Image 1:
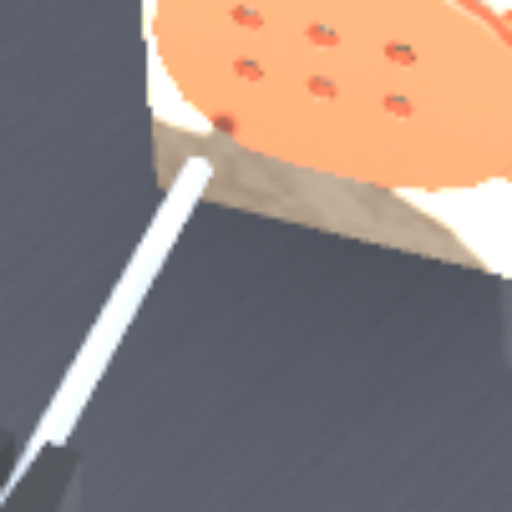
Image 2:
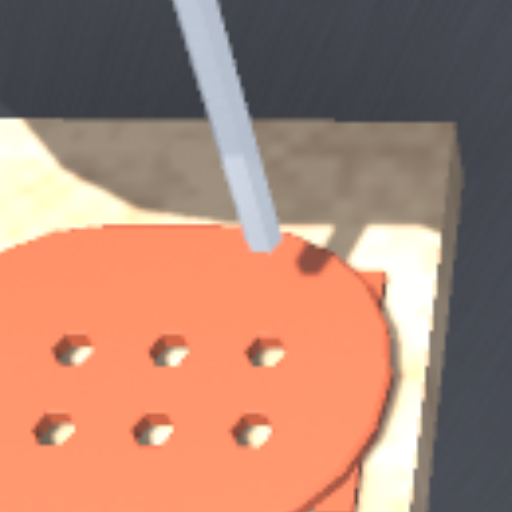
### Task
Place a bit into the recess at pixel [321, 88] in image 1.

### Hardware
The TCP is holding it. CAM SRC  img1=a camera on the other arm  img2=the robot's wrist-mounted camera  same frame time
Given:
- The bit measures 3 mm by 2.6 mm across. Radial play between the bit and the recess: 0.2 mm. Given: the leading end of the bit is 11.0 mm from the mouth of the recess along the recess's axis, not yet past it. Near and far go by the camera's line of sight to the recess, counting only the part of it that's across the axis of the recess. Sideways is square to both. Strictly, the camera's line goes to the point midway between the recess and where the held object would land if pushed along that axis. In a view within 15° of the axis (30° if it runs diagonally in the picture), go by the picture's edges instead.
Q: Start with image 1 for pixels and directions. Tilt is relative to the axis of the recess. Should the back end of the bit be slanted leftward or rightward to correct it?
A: It should be slanted rightward.

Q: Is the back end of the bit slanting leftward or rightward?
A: It slants leftward.

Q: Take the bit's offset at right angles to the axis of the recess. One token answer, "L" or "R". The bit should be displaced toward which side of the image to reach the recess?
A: R

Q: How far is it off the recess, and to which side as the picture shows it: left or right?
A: 7.9 mm to the left

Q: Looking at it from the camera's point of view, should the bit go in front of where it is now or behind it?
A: front

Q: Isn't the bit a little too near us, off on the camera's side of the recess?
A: No

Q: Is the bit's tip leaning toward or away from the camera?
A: It's leaning away from the camera.

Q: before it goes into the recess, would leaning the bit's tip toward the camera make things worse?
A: no
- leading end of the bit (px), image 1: (200, 165)
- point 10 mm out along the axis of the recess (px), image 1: (290, 157)
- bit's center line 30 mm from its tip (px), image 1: (79, 381)
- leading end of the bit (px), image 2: (264, 240)
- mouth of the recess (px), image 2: (168, 349)
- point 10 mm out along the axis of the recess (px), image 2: (142, 281)
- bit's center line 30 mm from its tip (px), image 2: (197, 8)
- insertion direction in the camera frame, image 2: [0.01, 0.62, 0.78]
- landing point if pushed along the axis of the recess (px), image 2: (286, 315)
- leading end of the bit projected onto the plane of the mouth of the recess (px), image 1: (236, 90)

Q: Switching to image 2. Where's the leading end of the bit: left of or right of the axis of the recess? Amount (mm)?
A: right, 9.9 mm
